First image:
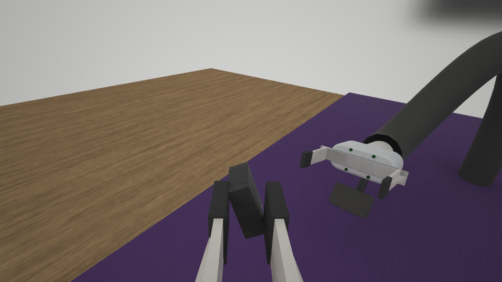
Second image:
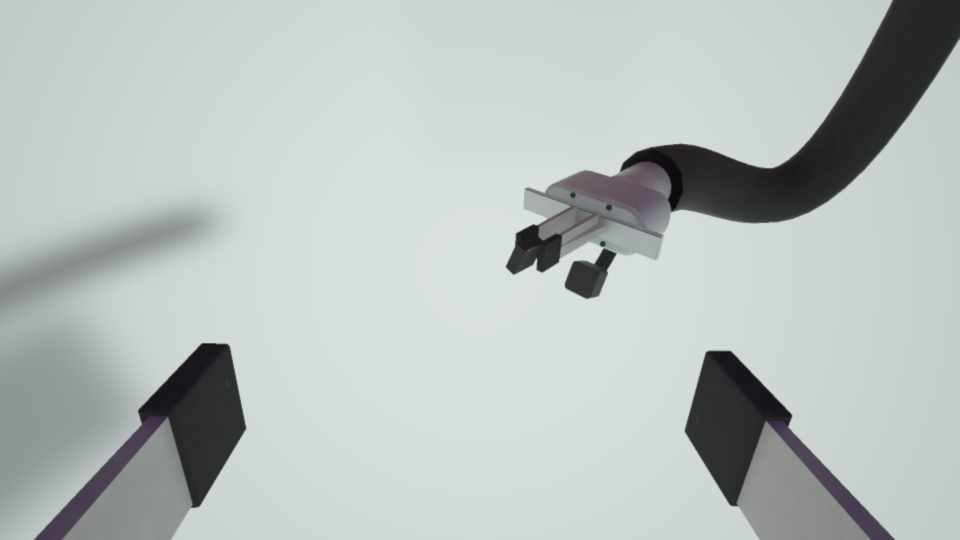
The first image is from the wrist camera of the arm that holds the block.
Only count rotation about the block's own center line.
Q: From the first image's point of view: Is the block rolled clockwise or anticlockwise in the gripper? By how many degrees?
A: Anticlockwise, 20°

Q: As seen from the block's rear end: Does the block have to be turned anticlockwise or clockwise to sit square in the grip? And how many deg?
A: Clockwise, 20°

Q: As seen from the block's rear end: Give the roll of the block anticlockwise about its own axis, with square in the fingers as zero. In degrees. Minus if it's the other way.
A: 20

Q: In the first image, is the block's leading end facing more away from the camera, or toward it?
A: Away

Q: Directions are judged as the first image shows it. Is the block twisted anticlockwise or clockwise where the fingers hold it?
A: Anticlockwise
